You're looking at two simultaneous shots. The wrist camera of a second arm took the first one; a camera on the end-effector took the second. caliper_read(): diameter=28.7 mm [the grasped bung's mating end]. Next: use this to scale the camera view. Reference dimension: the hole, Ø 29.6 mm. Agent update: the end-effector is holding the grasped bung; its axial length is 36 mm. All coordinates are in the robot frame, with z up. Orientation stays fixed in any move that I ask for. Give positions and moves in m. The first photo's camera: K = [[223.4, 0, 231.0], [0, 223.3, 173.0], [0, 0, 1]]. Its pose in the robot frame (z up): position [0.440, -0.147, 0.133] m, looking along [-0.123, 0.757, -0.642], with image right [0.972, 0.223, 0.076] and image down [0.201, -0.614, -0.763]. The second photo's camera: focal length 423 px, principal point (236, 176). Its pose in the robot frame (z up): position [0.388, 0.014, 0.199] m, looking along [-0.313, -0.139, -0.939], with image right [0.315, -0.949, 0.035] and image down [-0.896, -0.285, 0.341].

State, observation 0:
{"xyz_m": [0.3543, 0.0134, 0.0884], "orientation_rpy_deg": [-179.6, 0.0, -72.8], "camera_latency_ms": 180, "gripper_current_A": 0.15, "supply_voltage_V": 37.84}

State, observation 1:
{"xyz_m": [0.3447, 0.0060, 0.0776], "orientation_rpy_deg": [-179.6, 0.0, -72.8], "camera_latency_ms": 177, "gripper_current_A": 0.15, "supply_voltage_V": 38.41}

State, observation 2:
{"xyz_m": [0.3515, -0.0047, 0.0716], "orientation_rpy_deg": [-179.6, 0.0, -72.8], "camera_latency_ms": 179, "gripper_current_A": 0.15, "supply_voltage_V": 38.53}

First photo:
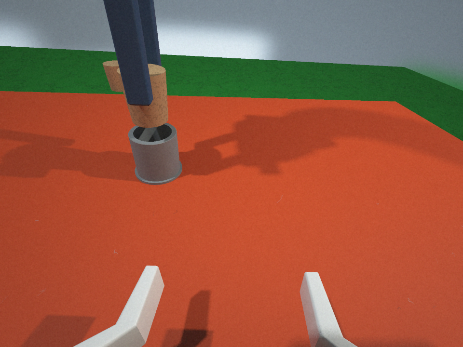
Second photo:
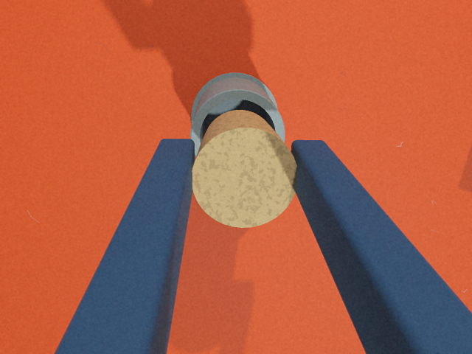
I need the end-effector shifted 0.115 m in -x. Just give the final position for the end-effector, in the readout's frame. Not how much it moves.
[0.2365, -0.0047, 0.0716]
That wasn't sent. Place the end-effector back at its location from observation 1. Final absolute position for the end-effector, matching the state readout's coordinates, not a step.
[0.3447, 0.0060, 0.0776]
